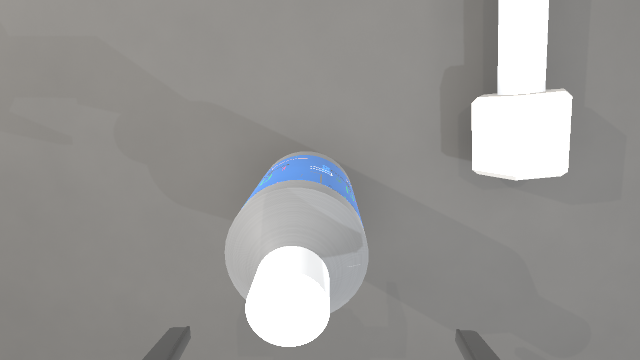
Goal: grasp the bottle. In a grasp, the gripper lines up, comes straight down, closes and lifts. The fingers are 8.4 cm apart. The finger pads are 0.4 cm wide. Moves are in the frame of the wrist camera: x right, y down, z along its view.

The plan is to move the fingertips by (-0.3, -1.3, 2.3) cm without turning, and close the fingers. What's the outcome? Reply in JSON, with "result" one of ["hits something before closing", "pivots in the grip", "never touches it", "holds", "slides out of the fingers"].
{"result": "holds"}
